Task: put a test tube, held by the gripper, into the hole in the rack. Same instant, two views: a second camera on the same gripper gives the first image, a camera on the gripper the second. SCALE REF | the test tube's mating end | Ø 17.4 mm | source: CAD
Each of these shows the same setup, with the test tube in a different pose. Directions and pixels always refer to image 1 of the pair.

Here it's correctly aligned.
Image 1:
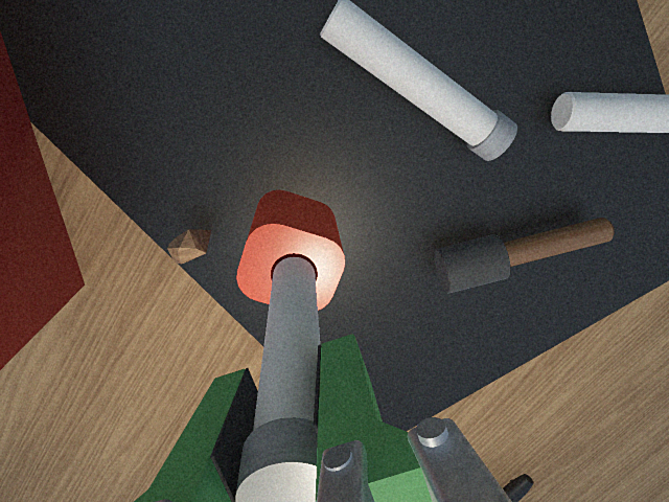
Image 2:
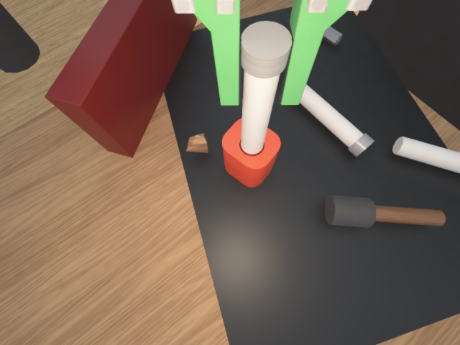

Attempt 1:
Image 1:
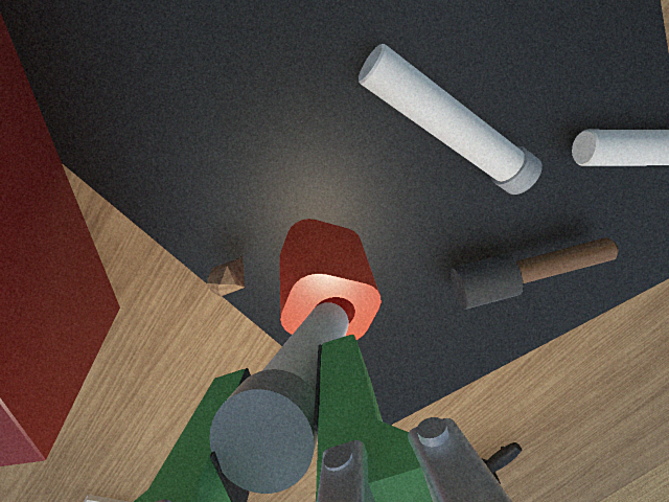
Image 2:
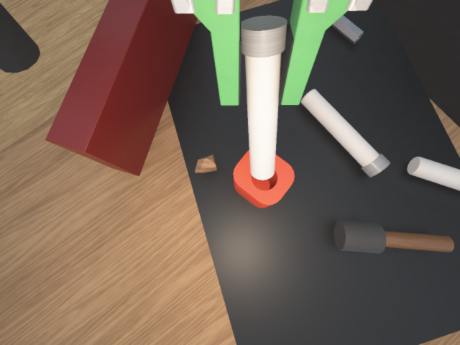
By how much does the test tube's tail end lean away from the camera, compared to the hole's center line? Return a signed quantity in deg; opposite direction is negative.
-31
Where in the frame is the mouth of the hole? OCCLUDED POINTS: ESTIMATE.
(333, 314)
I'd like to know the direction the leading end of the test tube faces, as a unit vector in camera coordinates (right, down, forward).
[0.11, -0.06, 0.99]
